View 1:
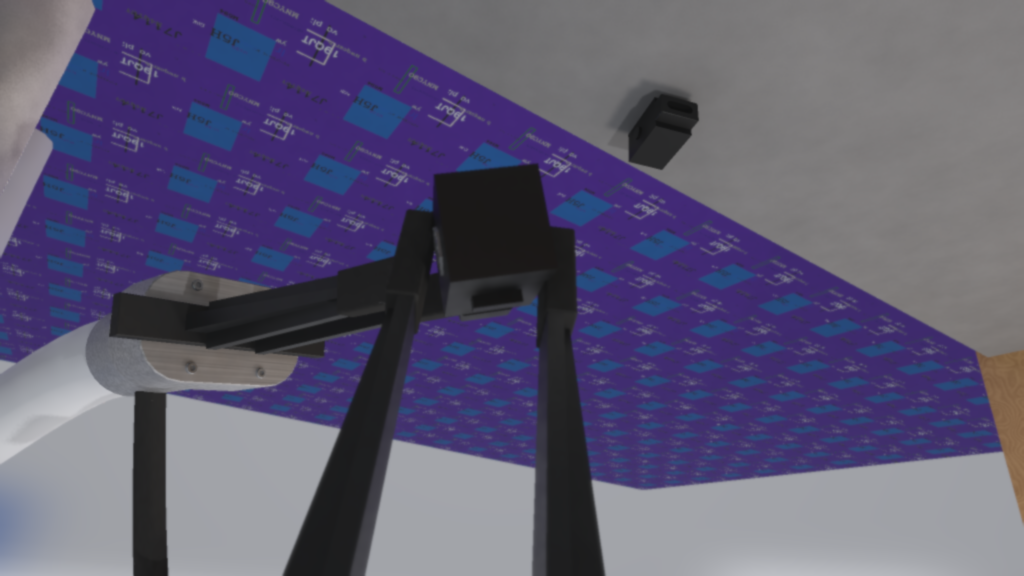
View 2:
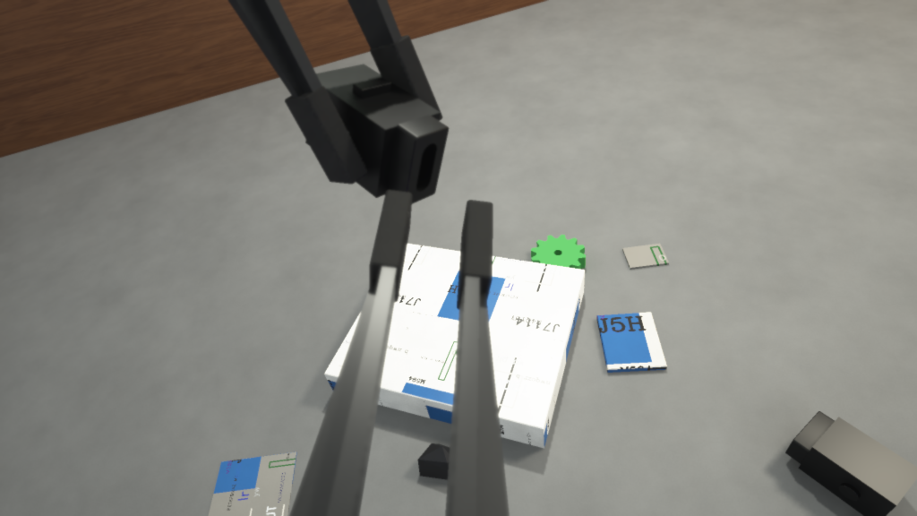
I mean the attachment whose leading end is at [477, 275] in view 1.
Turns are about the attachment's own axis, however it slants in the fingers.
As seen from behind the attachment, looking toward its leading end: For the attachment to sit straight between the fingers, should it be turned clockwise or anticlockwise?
clockwise
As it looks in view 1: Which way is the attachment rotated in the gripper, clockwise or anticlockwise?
anticlockwise
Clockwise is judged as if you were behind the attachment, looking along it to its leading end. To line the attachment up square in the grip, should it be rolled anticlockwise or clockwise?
clockwise
